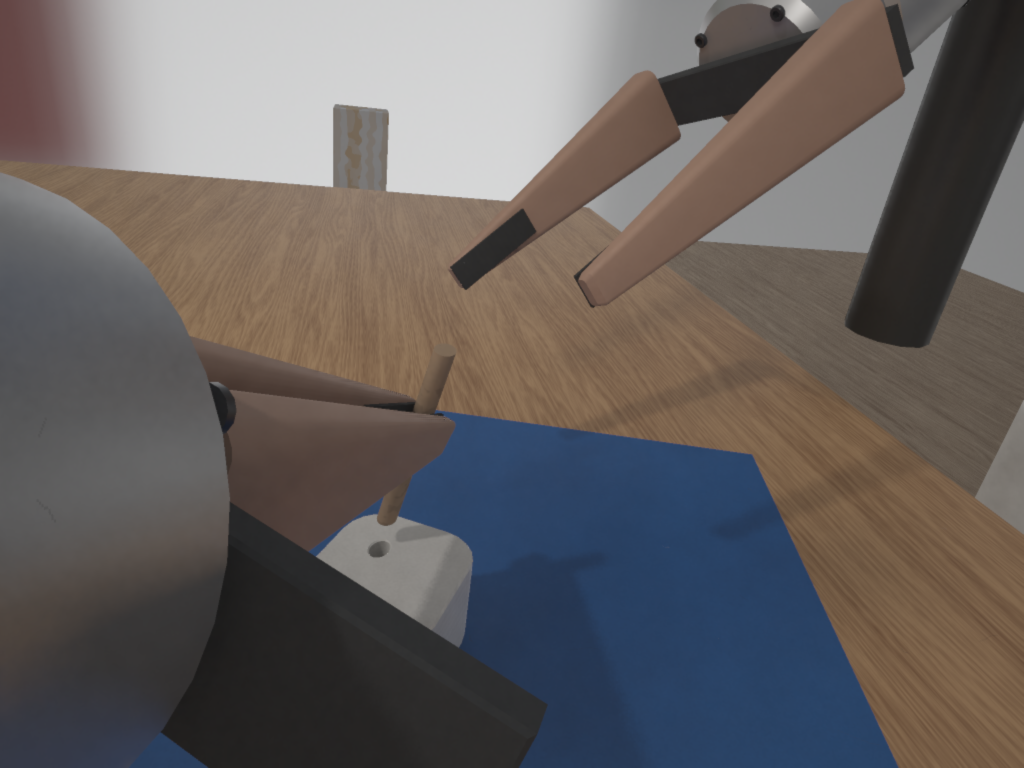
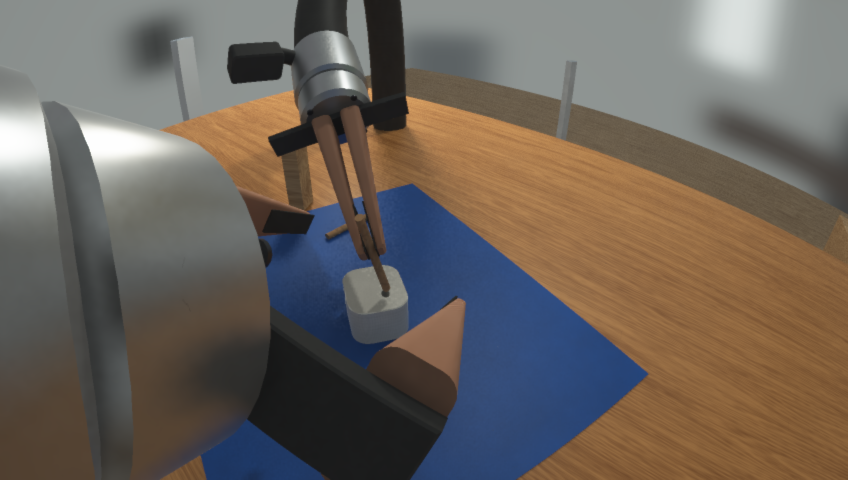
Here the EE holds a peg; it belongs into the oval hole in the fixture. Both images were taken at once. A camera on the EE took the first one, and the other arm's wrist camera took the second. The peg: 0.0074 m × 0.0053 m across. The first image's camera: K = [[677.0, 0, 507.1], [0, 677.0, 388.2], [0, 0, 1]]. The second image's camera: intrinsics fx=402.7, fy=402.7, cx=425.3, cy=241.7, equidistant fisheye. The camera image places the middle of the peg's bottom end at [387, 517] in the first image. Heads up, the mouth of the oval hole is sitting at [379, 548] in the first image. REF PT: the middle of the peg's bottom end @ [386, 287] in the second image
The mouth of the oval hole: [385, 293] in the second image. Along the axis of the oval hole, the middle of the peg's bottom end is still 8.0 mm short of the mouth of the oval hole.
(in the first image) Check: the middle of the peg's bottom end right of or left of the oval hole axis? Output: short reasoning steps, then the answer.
Tip at [387, 517], oval hole at [379, 548]
Gap along the axis ≈ 8.0 mm
Pushed straight in, it lands at [386, 540]
Its miss has a component of 6.1 px right
Scale that way ≈ 3.52 px/mm
Offset = 6.1 / 3.52 = 1.7 mm
=> Right
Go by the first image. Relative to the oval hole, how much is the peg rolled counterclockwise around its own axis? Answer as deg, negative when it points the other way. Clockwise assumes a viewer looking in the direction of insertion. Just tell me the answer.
-4
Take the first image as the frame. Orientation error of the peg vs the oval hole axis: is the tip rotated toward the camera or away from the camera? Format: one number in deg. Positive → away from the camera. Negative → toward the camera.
6
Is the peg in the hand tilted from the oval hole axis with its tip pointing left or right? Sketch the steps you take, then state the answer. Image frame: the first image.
Tip at [387, 517]
50 mm back along its center line: [437, 373]
If it were straight, that would be at [393, 358]
The difference has a component of 43.3 px right
At about 3.99 px/mm, that's 43.3 / 3.99 = 10.9 mm
Its top leans asin(10.9 / 50) = 13° that way, so its tip points left
=> Left
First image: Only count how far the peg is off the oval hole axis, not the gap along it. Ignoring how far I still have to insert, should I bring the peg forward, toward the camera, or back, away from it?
I should bring it forward.
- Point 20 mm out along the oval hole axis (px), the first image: [381, 490]
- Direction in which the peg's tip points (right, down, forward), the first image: [-0.34, 0.82, 0.47]
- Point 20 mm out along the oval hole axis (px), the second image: [383, 269]
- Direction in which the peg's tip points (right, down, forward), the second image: [0.21, 0.76, 0.62]
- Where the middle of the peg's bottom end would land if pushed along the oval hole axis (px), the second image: [386, 297]
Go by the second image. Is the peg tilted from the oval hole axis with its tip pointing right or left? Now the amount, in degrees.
Right, 13°
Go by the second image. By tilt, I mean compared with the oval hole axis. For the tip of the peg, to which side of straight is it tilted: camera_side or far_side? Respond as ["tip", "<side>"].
["tip", "far_side"]
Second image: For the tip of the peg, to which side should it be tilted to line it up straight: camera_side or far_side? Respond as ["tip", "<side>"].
["tip", "camera_side"]
